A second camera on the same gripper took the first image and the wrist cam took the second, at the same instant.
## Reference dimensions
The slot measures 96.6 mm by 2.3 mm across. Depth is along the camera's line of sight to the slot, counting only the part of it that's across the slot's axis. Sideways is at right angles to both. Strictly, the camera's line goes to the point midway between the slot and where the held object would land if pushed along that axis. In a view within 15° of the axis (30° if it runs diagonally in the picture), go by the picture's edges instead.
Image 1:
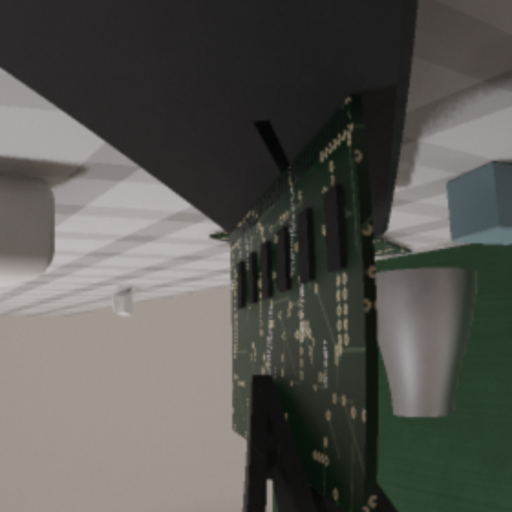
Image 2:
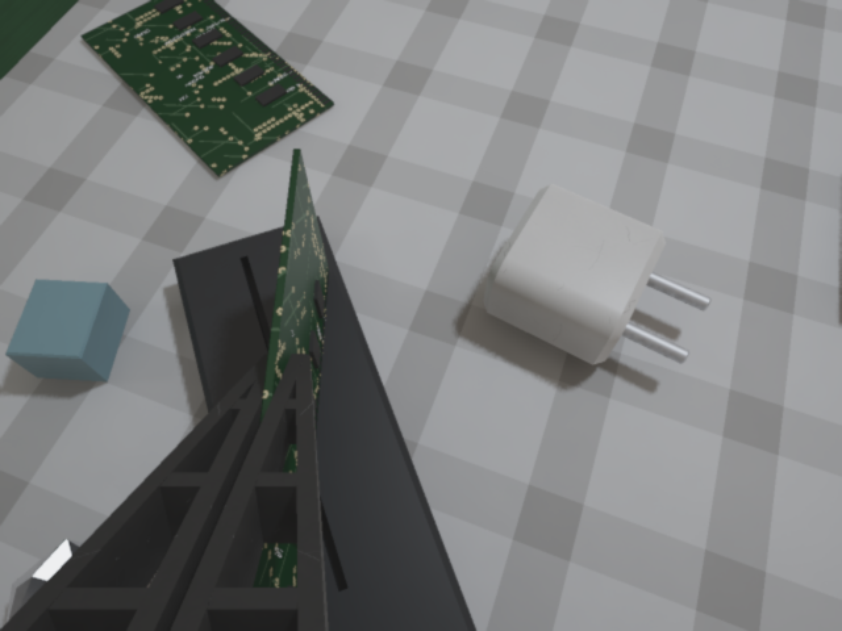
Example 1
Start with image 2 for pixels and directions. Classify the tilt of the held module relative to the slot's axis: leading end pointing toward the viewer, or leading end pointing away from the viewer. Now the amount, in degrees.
0.5° away

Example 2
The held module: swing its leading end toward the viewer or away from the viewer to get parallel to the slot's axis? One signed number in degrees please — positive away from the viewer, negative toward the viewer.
-0.5

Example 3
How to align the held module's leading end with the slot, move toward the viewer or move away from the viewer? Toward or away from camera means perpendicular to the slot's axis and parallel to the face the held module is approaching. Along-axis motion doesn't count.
away

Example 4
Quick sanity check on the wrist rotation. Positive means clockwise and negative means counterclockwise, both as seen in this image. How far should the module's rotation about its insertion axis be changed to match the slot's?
-21.0°

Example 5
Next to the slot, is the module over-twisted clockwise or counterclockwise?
clockwise

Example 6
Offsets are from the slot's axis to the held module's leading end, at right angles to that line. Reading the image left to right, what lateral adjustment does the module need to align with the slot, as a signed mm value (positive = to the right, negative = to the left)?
-2.4 mm
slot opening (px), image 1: (299, 197)
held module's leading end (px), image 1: (272, 189)
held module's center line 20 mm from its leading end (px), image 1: (276, 293)
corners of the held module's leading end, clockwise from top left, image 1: (343, 101), (355, 102), (237, 232), (231, 232)
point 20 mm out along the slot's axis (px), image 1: (303, 294)
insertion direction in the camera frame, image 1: [-0.01, -1.00, 0.05]
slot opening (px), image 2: (287, 401)
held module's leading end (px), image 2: (313, 432)
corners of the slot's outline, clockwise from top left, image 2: (241, 262), (248, 260), (345, 579), (336, 583)
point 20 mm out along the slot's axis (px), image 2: (271, 371)
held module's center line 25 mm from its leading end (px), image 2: (296, 398)
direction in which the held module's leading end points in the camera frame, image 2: [-0.01, 0.46, 0.89]
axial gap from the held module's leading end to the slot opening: 0.6 mm
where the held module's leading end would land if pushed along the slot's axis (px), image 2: (313, 433)
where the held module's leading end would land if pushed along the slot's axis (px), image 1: (272, 186)

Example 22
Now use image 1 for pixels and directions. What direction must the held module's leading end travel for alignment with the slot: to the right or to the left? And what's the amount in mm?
5.3 mm right
